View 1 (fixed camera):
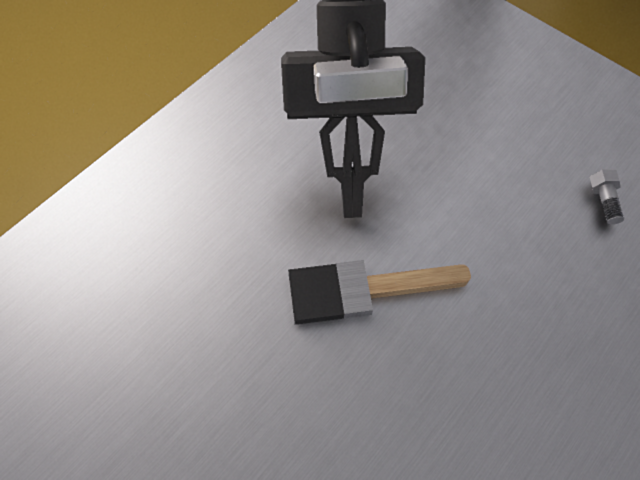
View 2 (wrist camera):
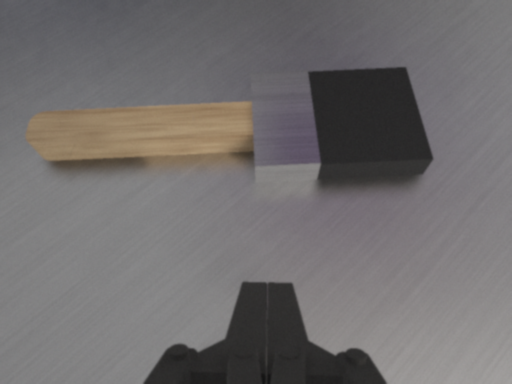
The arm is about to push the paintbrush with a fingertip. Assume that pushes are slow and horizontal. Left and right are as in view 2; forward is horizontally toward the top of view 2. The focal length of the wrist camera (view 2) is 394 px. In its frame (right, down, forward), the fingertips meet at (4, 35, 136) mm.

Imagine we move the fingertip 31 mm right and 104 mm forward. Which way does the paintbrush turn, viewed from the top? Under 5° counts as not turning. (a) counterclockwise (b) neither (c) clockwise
a

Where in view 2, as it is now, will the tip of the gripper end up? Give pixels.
(331, 70)

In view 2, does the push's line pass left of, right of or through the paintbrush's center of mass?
Right of it
